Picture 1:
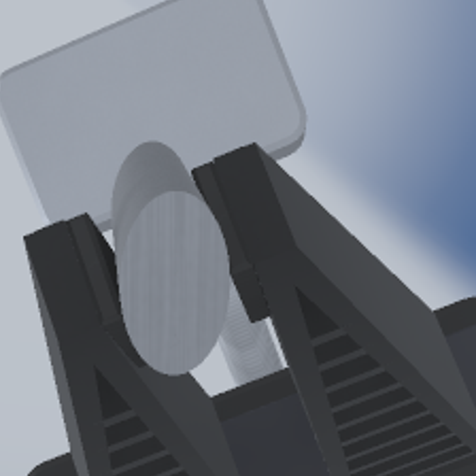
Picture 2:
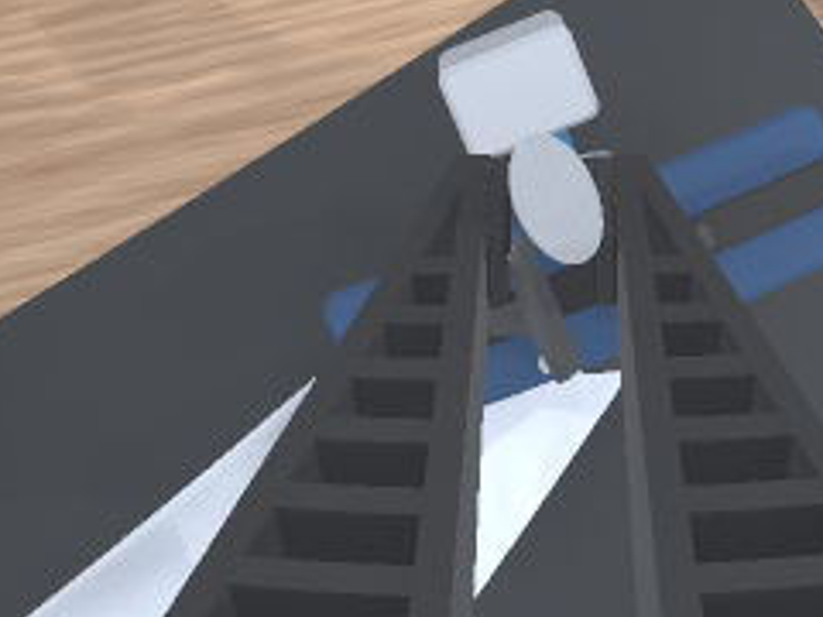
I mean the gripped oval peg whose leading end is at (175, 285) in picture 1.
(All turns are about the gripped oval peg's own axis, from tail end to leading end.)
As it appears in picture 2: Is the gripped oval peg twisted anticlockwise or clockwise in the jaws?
Anticlockwise
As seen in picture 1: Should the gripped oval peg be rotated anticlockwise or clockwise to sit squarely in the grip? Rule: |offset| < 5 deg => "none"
Anticlockwise
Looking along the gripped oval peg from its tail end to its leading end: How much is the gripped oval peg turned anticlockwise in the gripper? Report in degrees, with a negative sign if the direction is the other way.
22
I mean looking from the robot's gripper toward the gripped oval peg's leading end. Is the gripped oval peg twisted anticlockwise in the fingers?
Yes
